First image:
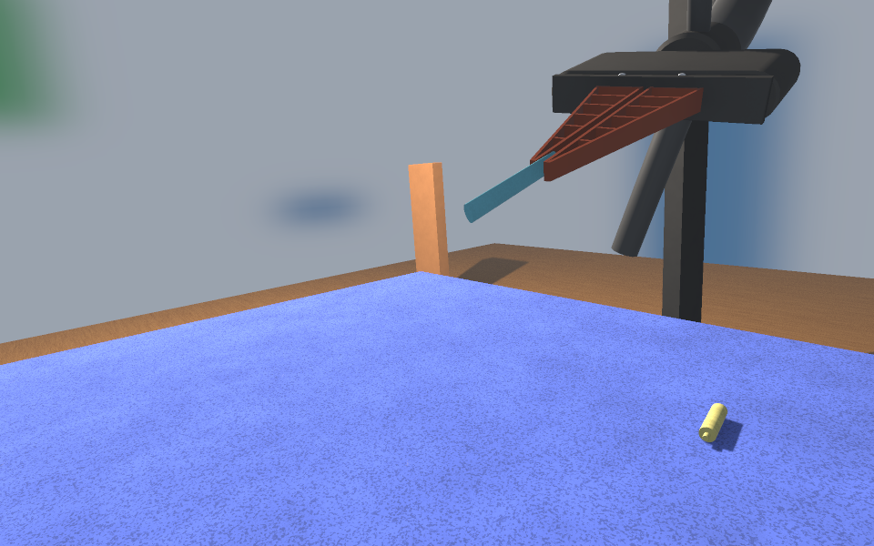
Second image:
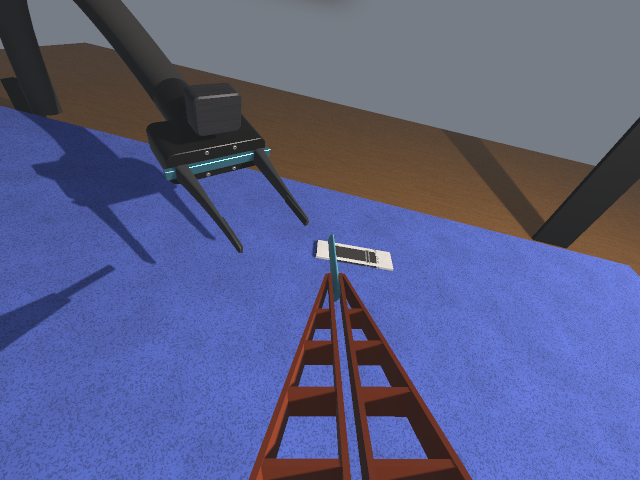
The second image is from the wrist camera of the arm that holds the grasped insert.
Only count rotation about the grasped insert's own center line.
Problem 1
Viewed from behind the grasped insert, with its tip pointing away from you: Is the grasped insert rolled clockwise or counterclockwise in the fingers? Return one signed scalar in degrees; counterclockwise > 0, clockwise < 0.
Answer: -19
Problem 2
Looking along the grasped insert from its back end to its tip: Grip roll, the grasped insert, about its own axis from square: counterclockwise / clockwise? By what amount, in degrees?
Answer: clockwise, 19°
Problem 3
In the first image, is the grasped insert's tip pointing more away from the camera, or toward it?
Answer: toward
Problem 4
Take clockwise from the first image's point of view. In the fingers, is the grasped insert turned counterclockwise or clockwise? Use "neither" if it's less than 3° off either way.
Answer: counterclockwise
